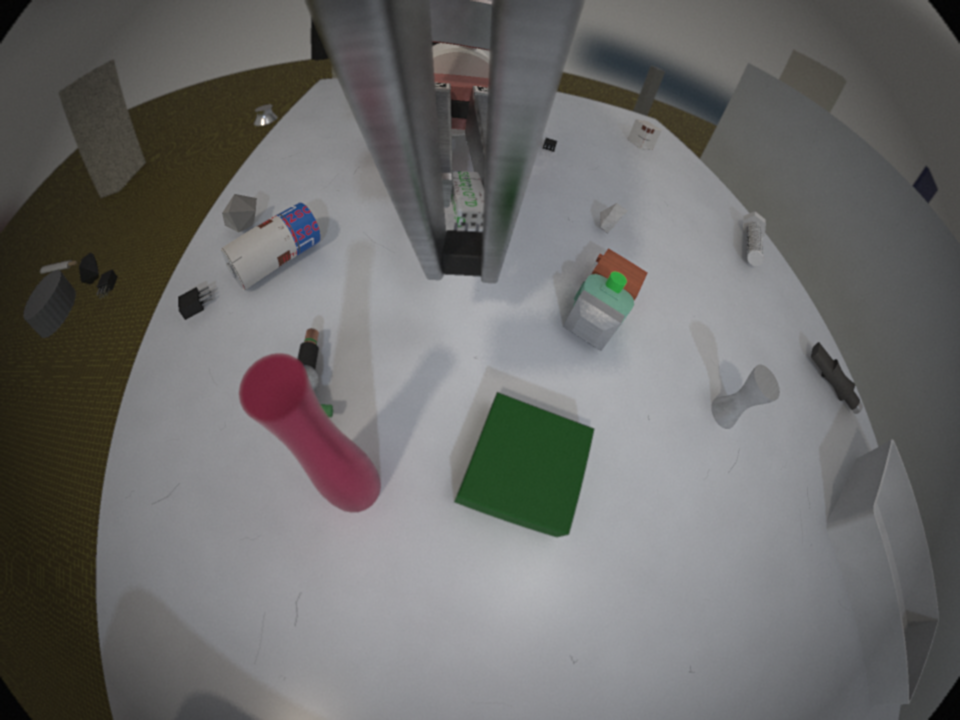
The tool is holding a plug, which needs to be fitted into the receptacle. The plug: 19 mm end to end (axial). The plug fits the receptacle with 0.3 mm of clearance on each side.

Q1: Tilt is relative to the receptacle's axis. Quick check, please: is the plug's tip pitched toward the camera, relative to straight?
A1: No

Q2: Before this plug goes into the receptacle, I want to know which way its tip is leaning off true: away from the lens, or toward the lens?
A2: Away from the lens

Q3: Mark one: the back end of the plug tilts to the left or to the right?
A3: left

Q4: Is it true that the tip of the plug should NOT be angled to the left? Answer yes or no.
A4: no

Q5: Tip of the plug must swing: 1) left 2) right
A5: 1

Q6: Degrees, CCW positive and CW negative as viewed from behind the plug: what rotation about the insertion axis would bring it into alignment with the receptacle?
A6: -6°

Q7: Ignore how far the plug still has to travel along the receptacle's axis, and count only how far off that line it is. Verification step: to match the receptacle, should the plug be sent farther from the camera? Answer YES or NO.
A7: YES

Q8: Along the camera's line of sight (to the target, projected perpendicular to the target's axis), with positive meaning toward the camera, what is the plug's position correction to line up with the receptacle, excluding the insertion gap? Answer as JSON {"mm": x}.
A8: {"mm": -1.2}

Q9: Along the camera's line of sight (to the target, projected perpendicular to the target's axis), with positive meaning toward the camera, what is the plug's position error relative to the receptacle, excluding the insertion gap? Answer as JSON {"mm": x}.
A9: {"mm": 1.2}

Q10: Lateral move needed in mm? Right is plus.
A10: 2.8 mm

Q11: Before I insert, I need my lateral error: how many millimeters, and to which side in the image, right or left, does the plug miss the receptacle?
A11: 2.8 mm, left
